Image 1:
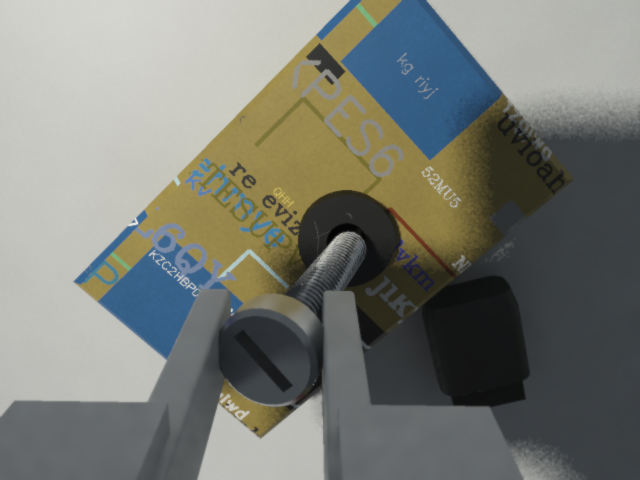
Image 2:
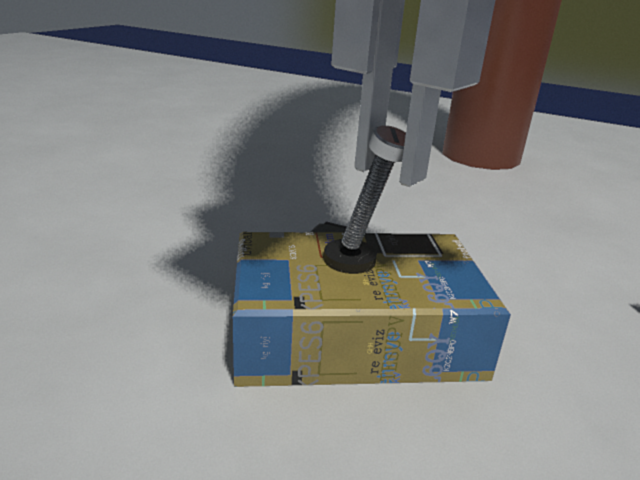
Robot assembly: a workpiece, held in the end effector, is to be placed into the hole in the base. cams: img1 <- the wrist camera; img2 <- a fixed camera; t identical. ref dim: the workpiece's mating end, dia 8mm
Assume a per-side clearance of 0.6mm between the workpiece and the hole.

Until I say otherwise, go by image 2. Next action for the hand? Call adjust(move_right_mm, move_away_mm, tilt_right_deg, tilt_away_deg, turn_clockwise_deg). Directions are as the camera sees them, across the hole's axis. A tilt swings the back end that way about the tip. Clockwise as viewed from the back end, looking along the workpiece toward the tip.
adjust(0.3, -0.4, -13, 10, 0)
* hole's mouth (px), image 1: (346, 242)
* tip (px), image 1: (349, 248)
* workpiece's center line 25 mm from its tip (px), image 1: (317, 289)
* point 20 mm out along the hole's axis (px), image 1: (351, 276)
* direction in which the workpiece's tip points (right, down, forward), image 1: [0.28, -0.29, 0.92]
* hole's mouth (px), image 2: (350, 251)
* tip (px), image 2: (350, 243)
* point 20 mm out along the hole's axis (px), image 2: (354, 207)
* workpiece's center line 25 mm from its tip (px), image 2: (370, 195)
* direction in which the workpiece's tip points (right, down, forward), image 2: [-0.27, 0.74, 0.62]
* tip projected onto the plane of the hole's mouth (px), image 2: (349, 250)
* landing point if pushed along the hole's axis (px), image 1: (348, 243)
